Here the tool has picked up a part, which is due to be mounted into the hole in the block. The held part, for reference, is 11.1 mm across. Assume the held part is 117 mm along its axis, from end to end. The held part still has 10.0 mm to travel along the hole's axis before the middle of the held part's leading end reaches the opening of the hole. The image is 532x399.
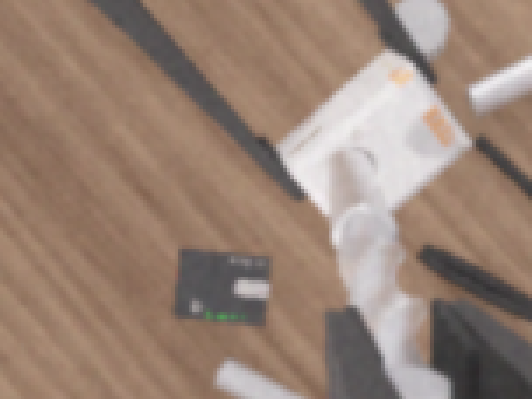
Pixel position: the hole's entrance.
[354, 176]
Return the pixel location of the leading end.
[347, 172]
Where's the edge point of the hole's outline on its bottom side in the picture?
[353, 204]
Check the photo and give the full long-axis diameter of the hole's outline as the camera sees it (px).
59
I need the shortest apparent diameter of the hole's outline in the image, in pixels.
56
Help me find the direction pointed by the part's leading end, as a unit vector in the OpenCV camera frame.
[-0.03, -0.41, 0.91]
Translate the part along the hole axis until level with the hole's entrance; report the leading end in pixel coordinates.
[340, 163]
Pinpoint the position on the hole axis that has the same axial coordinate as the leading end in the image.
[361, 185]
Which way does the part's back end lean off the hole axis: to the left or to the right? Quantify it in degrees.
6° left
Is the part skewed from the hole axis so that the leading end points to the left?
no
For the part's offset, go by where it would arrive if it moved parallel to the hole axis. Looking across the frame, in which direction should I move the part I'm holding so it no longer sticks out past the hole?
To the right.
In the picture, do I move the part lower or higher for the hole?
Move it lower in the picture.
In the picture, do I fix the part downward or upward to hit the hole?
Fix it downward in the picture.
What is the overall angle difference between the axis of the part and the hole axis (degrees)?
6
